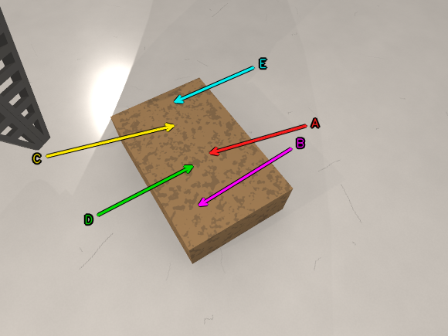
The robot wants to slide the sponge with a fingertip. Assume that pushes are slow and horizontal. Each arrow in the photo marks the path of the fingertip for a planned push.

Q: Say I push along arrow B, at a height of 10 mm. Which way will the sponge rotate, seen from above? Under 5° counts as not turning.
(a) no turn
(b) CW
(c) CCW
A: b

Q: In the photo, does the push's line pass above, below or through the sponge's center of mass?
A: Below it

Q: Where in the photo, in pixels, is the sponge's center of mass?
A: (196, 162)

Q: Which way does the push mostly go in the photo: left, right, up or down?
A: left
